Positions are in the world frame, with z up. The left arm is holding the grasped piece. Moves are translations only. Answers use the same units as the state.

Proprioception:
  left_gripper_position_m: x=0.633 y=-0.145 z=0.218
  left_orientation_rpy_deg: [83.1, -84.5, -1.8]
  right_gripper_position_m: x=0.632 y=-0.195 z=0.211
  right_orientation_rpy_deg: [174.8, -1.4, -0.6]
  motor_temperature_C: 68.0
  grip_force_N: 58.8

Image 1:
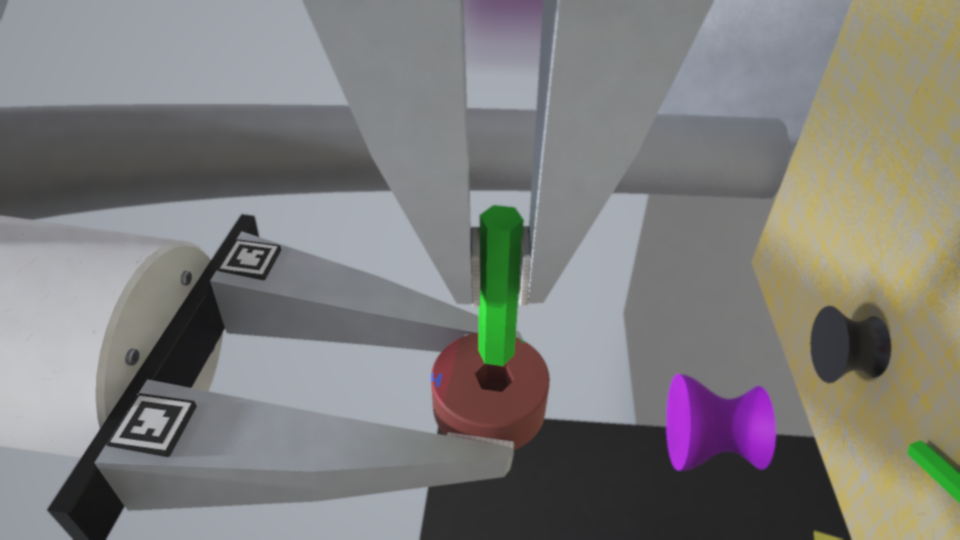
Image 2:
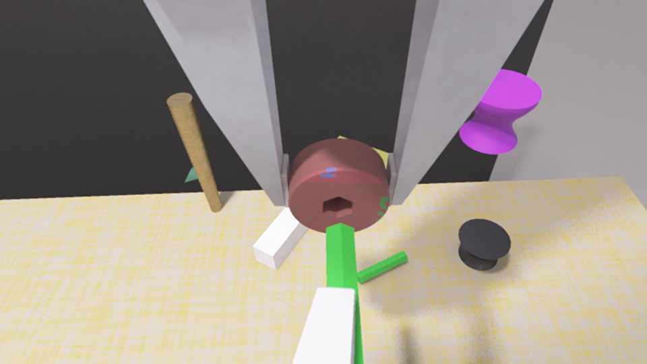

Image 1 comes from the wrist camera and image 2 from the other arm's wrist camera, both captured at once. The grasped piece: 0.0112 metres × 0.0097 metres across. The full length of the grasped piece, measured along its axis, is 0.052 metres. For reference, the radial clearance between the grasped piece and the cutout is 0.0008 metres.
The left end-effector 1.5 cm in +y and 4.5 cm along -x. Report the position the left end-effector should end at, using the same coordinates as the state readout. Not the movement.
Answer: x=0.588 y=-0.130 z=0.218

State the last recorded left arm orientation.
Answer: [83.1, -84.5, -1.8]
